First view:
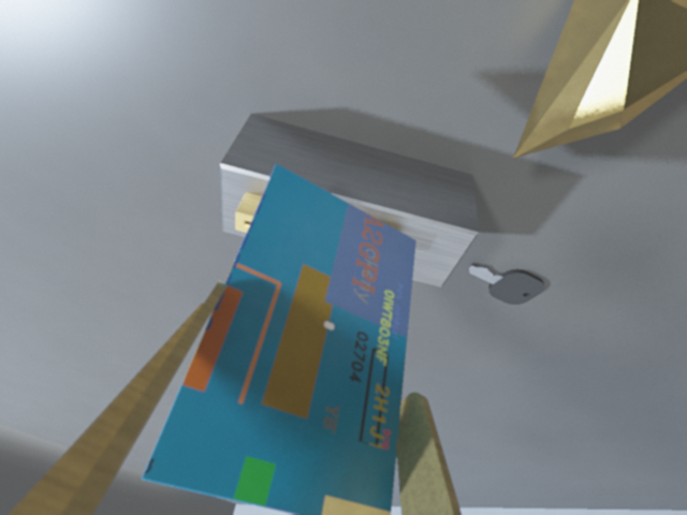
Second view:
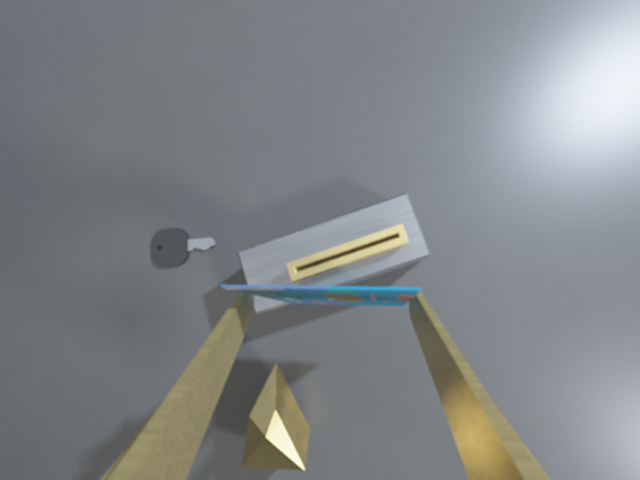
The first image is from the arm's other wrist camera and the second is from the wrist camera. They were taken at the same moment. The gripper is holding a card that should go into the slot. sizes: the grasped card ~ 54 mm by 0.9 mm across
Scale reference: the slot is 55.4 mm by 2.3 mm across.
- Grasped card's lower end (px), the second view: [346, 304]
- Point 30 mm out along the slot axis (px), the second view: [341, 246]

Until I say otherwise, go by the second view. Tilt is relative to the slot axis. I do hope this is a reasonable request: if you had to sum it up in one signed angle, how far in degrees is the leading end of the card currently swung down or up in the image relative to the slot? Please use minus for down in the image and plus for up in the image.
-5°

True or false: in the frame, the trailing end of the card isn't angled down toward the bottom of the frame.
True
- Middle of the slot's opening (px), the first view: [317, 241]
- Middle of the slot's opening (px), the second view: [346, 252]
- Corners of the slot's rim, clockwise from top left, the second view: [295, 267], [397, 232], [399, 237], [296, 272]

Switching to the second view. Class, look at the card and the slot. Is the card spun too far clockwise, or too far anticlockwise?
clockwise

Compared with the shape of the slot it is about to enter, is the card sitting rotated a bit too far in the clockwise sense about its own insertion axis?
Yes
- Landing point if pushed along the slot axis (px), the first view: [351, 199]
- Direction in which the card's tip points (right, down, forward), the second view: [0.15, 0.22, 0.96]
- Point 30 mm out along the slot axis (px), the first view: [299, 307]
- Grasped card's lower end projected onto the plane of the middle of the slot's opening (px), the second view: [347, 303]

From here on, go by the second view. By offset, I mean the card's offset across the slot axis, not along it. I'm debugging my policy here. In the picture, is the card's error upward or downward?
Downward

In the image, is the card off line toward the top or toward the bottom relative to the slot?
Toward the bottom
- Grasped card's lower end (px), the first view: [350, 204]
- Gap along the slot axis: 2.6 mm
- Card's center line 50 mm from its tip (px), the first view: [317, 345]

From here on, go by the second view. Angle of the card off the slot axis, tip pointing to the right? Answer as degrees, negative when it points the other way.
1
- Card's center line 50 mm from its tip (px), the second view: [333, 297]

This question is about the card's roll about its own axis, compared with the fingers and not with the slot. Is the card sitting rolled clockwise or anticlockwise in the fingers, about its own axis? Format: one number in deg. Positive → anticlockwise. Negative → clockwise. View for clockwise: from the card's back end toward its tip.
0
